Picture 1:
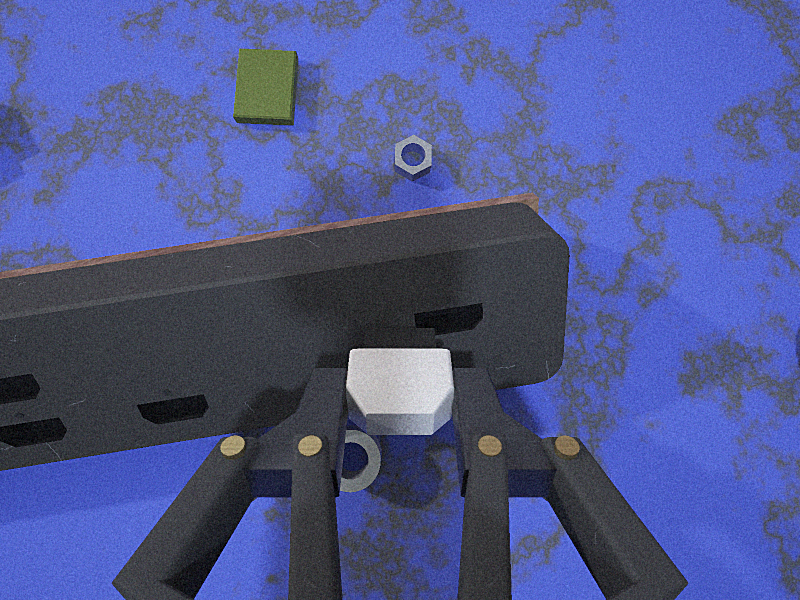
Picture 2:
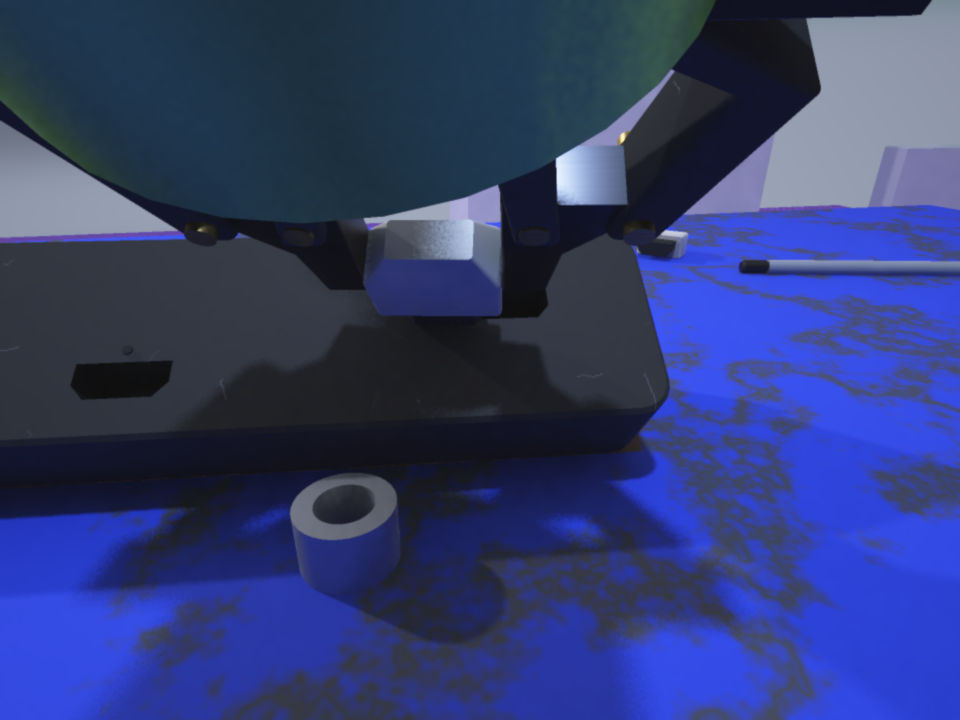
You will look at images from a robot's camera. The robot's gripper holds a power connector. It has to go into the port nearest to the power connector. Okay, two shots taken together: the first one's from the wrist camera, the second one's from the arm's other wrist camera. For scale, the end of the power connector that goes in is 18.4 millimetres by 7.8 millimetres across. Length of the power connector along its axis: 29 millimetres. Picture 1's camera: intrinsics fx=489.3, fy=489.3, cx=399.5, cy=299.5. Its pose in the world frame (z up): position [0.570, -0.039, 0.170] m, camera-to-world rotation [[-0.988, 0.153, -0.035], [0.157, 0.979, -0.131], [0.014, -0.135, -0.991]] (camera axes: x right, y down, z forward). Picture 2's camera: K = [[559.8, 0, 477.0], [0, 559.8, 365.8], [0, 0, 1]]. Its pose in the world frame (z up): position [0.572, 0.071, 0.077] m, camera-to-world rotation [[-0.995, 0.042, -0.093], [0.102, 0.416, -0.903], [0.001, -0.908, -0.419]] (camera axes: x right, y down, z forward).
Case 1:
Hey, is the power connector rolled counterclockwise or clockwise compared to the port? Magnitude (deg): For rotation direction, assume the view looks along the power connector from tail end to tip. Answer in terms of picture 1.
clockwise, 6°
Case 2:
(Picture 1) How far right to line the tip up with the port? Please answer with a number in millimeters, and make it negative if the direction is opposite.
14.2
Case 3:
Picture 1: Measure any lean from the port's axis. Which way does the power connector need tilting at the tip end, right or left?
Left
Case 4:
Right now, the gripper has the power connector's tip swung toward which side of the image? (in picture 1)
Right
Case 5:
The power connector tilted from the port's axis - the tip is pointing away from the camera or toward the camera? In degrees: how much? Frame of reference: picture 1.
toward, 7°
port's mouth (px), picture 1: [449, 320]
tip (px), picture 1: [399, 337]
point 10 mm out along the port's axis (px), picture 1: [456, 341]
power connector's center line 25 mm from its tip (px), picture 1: [399, 411]
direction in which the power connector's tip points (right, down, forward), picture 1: [0.00, -0.62, 0.78]
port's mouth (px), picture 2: [507, 303]
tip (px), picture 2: [446, 309]
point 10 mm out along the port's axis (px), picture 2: [512, 276]
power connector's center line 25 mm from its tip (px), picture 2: [431, 250]
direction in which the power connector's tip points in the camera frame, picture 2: [0.05, 0.33, 0.94]
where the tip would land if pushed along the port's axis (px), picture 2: [445, 312]
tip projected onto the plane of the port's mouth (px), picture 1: [399, 335]
